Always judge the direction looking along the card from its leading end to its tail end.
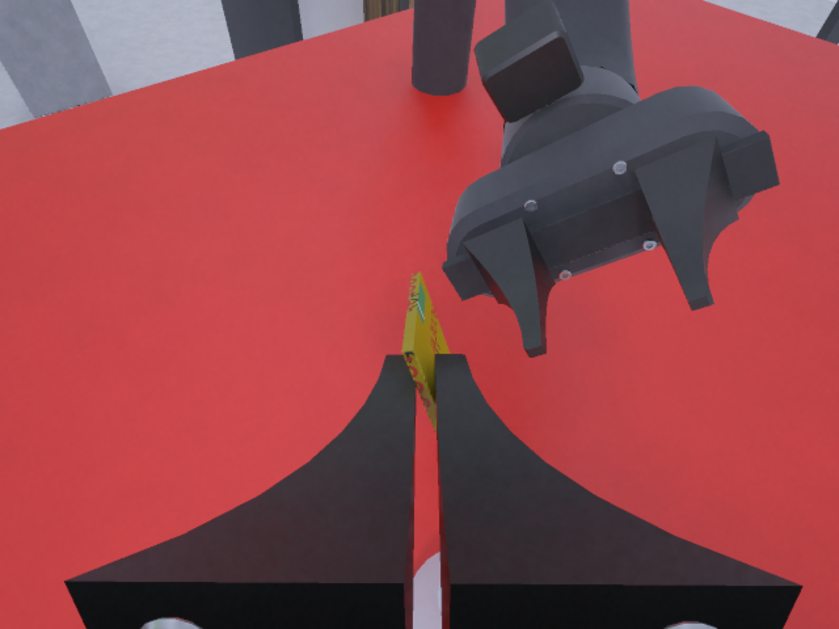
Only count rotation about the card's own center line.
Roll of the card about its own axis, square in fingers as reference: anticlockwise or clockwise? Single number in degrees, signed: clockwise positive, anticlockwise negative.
18

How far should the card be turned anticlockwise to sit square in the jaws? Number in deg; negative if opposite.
18
